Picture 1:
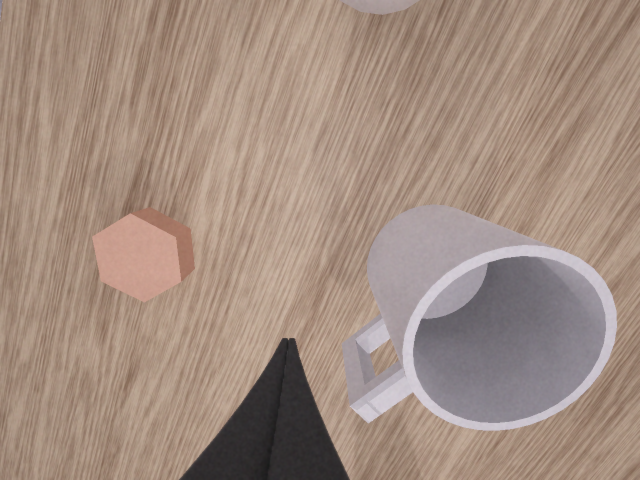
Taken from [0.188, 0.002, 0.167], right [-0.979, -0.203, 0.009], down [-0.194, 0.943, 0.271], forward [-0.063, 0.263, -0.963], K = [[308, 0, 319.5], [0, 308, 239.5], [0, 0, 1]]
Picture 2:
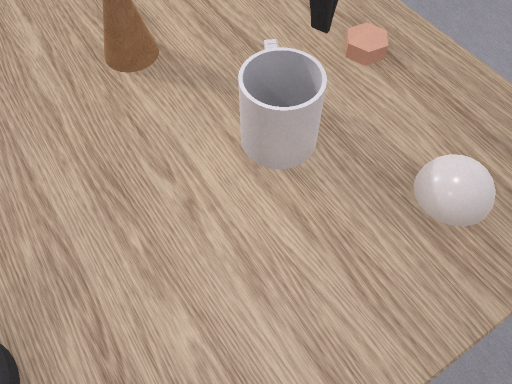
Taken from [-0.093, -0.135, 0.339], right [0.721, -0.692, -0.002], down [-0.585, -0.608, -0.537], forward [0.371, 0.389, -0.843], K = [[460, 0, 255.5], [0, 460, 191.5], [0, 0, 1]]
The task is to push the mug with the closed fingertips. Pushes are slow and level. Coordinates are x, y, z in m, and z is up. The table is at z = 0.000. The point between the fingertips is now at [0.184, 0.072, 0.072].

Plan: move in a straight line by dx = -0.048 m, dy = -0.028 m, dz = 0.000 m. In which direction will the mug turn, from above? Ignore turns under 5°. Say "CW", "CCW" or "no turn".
CW

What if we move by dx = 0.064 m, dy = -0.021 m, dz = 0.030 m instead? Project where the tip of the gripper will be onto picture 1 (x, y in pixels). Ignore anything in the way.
[23, 314]

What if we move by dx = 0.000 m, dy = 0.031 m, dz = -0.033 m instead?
[284, 367]

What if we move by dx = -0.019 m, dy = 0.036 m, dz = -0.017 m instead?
[320, 408]

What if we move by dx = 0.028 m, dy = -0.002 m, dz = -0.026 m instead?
[231, 304]

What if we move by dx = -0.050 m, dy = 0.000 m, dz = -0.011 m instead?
[415, 360]

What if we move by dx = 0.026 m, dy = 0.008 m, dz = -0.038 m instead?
[240, 310]
